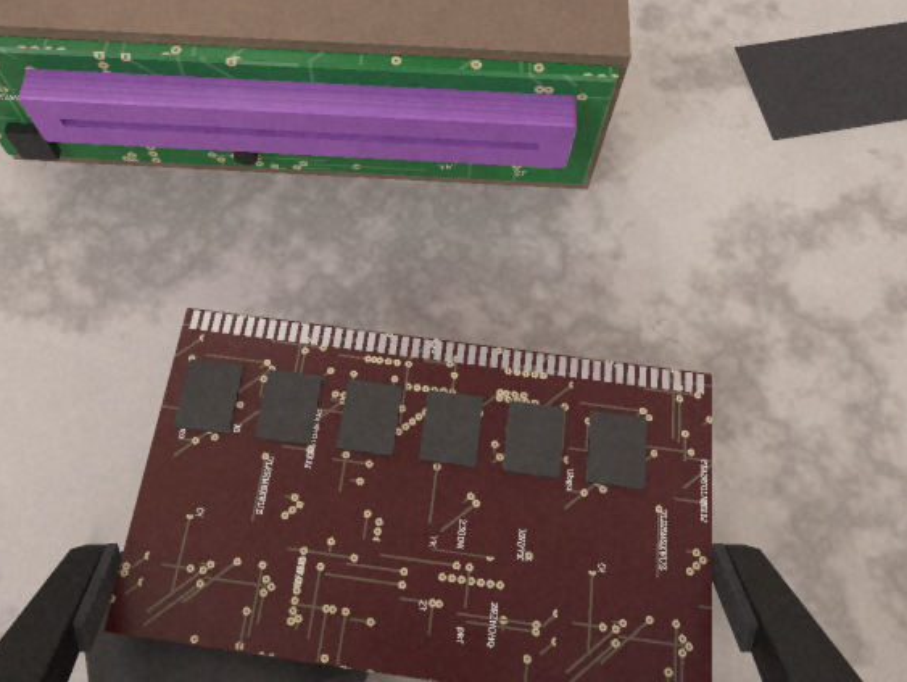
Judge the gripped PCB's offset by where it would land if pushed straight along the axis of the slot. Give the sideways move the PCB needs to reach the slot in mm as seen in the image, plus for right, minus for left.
-30.8 mm
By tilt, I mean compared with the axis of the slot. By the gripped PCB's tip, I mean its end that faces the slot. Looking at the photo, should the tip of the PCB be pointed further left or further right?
It should be pointed further left.
